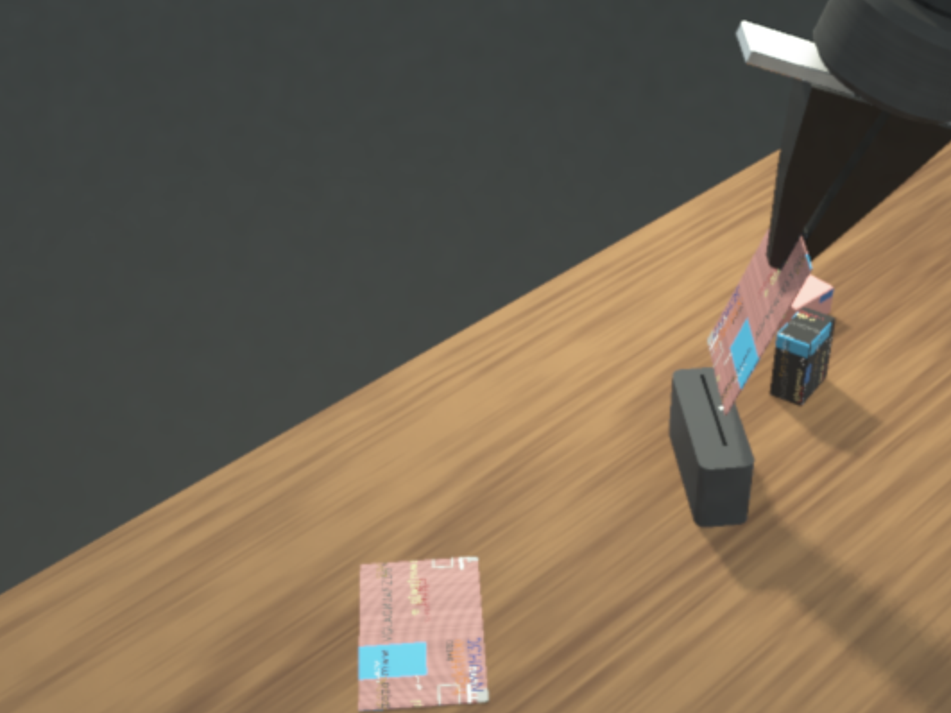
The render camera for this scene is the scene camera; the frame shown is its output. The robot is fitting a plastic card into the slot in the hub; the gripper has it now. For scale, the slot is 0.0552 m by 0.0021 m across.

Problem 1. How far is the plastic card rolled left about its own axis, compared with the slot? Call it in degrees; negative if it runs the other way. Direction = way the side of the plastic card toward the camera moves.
+2

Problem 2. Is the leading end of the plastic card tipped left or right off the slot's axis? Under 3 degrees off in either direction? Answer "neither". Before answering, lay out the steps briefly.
Leading end at (716, 377)
50 mm back along its center line: (762, 295)
If it were straight, that would be at (724, 287)
The difference has a component of 38.6 px right
At about 2.25 px/mm, that's 38.6 / 2.25 = 17.2 mm
Its tail end leans asin(17.2 / 50) = 20° that way, so its leading end points left
Final answer: Left

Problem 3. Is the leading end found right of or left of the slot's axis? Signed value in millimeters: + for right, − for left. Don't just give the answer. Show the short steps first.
Leading end at (716, 377), slot at (713, 409)
Gap along the axis ≈ 19.4 mm
Pushed straight in, it lands at (713, 409)
Its miss has a component of 0.2 px right
Scale that way ≈ 2.1 px/mm
Offset = 0.2 / 2.1 = 0.1 mm
Final answer: +0.1
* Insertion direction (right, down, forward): [0.01, 0.75, 0.66]
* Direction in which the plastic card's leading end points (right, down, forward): [-0.33, 0.68, 0.65]
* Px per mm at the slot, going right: 2.1
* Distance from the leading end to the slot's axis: 0.1 mm
